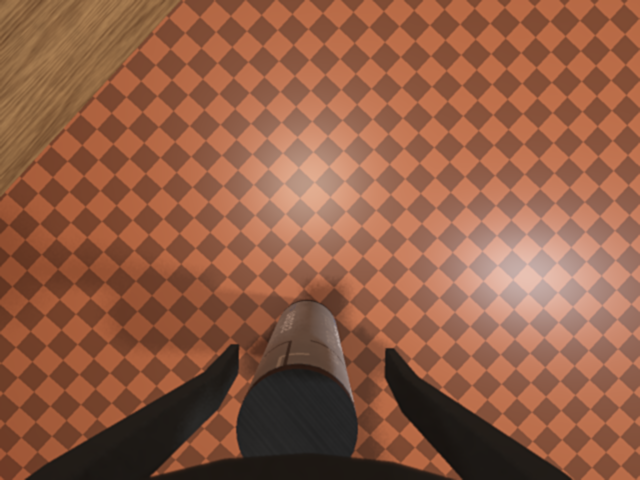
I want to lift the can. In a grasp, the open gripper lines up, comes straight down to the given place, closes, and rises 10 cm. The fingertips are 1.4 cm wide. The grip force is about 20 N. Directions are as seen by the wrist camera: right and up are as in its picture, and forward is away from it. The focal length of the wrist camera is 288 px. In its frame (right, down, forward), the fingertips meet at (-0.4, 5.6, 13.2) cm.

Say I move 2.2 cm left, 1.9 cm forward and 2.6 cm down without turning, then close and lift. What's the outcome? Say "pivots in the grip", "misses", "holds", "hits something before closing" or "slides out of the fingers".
hits something before closing

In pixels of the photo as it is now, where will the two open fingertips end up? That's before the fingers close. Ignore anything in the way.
(206, 395) and (335, 398)

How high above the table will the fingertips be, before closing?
10.8 cm

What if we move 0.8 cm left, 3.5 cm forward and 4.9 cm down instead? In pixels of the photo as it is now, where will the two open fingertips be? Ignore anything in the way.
(241, 419) and (357, 421)

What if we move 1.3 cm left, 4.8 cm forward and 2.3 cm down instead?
(239, 364) and (346, 366)

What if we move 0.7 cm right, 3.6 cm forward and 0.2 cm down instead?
(267, 337) and (382, 340)
